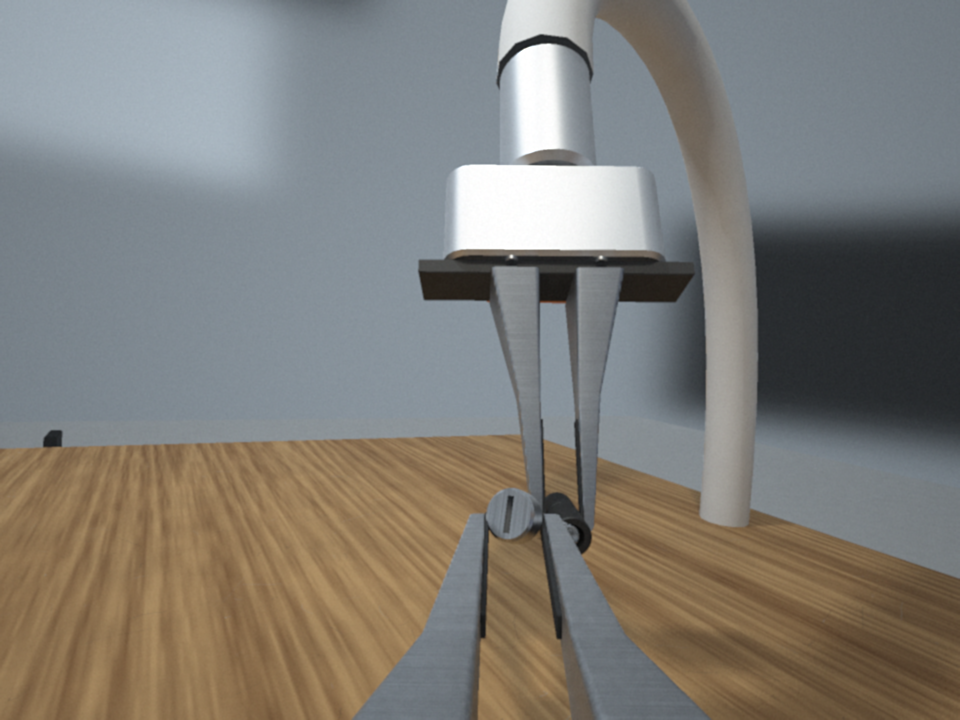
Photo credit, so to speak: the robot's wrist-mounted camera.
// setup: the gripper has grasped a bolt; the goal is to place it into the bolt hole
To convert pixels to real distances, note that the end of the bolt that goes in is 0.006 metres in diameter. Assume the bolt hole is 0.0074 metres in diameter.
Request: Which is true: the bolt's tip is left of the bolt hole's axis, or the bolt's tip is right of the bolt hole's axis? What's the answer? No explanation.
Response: left
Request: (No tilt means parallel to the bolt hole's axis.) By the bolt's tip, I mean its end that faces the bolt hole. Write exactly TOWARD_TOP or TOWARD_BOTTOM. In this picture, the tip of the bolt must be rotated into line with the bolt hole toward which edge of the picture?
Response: TOWARD_TOP
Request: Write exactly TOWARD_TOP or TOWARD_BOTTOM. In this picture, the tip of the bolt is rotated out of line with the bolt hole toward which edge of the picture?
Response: TOWARD_BOTTOM
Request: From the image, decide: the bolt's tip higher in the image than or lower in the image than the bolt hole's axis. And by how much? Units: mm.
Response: higher, 5 mm
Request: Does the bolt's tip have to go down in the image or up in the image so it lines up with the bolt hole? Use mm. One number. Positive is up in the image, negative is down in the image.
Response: -5
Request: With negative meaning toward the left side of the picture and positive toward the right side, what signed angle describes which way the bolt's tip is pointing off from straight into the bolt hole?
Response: +26°
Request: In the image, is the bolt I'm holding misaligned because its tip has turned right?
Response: Yes
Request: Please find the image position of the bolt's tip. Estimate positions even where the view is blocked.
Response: [568, 535]
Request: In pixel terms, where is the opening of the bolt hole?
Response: [572, 537]
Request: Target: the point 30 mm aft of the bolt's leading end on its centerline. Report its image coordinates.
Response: [522, 519]
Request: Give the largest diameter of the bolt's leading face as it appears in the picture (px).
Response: 23 px
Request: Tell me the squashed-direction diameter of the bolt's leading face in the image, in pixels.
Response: 21 px
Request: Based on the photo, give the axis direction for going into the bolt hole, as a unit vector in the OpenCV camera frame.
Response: [0.03, 0.06, 1.00]
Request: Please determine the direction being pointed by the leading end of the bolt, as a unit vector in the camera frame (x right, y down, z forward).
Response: [0.47, 0.37, 0.80]
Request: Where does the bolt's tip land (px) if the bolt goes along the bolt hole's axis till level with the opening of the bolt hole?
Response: [560, 520]
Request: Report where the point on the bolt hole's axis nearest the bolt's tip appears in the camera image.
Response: [580, 554]
